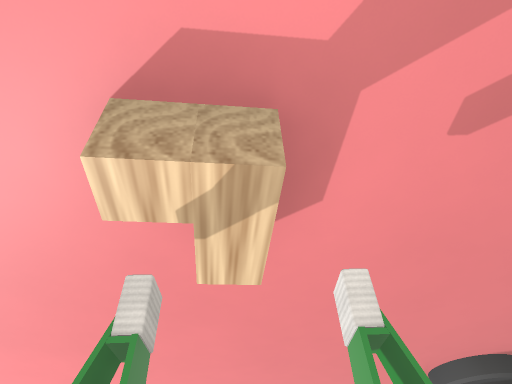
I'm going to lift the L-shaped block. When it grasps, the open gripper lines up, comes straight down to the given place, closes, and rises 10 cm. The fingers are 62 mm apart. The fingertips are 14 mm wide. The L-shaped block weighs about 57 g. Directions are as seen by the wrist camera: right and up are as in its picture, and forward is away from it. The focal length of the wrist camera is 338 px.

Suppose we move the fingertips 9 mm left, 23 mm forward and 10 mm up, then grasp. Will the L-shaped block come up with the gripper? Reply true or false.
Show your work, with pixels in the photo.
Open fingertips: (153, 247) and (302, 243)
Their height above the table: 26 mm
Way in: clear.
The fingers overlap it by 6 mm from their tips.
Width at the pads: 29 mm
Once gripped, the pads press on it about 5° from head-on.
Weight: about 57 g
Center of mass: (211, 192), 23 mm horizontally from the middle of where it's gripped
The pads can hold that.
Answer: true

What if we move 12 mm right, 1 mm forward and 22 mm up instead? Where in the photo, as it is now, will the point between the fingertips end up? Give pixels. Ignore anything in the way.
(281, 220)

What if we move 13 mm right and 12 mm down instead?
(284, 317)

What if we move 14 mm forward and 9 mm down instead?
(249, 297)
